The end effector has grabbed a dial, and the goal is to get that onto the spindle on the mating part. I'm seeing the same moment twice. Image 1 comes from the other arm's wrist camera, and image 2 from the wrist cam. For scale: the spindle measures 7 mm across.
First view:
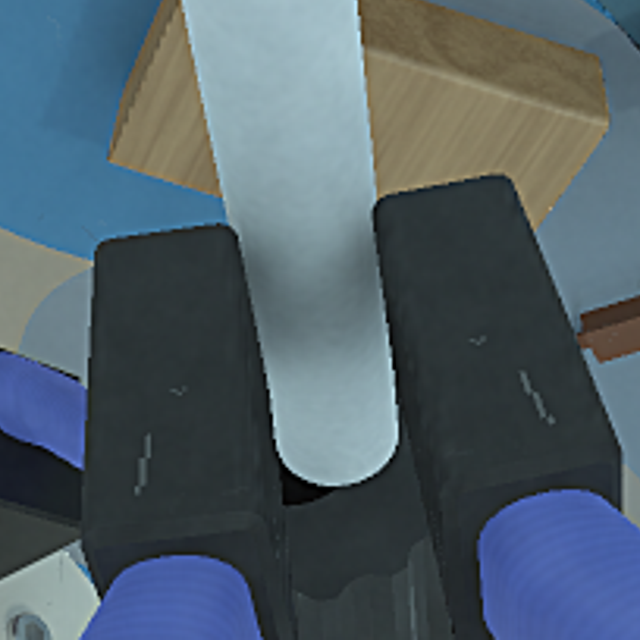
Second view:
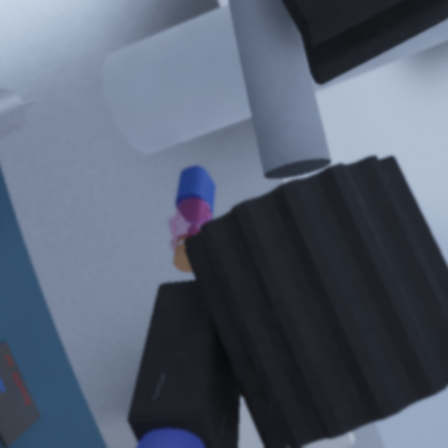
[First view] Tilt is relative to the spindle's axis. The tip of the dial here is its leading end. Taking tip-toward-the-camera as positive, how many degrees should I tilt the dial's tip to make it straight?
10 degrees
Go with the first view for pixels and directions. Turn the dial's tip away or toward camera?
toward
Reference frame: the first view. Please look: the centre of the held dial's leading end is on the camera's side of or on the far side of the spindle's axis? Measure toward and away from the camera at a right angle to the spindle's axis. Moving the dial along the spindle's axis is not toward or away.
Far side
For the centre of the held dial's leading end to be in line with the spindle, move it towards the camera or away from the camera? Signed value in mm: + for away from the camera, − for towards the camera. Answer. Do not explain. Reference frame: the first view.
-1.3
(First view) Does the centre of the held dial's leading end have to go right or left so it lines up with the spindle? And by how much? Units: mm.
2.9 mm right
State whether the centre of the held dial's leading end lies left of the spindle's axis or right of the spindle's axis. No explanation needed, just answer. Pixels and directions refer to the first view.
Left
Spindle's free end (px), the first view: (337, 434)
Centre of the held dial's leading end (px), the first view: (291, 460)
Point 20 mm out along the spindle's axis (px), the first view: (359, 575)
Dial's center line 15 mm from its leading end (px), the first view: (312, 596)
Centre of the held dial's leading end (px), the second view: (292, 208)
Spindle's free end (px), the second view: (298, 169)
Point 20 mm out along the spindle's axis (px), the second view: (342, 362)
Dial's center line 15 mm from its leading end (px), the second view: (355, 352)
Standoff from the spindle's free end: 4.2 mm
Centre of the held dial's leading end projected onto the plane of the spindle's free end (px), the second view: (282, 166)
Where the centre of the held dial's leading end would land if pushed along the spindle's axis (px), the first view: (284, 425)
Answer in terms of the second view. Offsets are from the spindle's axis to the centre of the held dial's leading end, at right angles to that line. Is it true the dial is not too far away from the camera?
Yes
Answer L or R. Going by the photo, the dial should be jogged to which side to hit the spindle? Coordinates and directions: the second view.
R
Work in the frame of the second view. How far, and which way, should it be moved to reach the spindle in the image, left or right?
1.4 mm right
